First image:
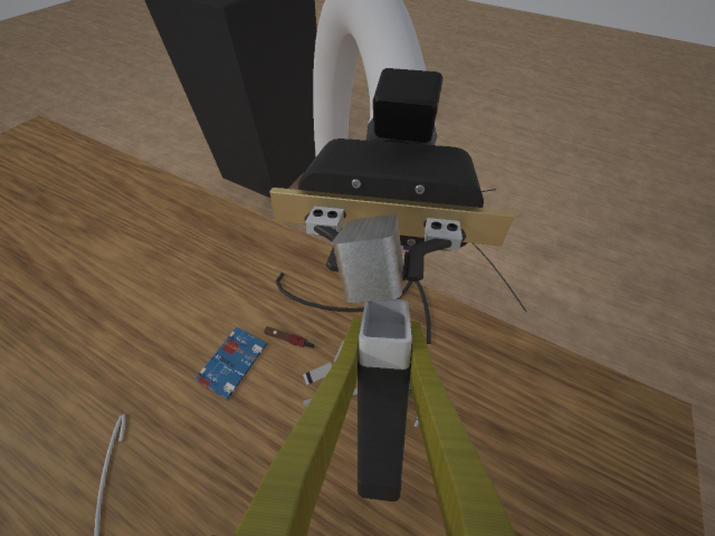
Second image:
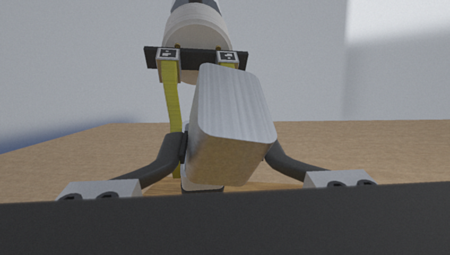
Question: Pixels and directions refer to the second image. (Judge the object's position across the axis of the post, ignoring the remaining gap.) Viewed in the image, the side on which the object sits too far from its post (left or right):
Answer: Right
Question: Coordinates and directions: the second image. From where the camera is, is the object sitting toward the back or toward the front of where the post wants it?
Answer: front
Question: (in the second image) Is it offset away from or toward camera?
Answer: Toward
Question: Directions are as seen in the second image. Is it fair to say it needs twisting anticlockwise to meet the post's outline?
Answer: Yes
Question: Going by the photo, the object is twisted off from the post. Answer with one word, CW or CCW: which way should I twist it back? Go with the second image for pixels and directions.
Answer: CCW
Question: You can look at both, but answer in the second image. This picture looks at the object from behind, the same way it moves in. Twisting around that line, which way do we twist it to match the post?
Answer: Counterclockwise.
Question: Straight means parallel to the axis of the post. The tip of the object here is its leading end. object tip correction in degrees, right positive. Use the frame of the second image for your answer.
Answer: 9.8
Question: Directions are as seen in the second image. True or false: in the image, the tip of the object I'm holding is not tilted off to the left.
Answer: False
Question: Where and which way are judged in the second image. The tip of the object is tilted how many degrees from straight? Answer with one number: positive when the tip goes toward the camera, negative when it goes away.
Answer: +2.0°
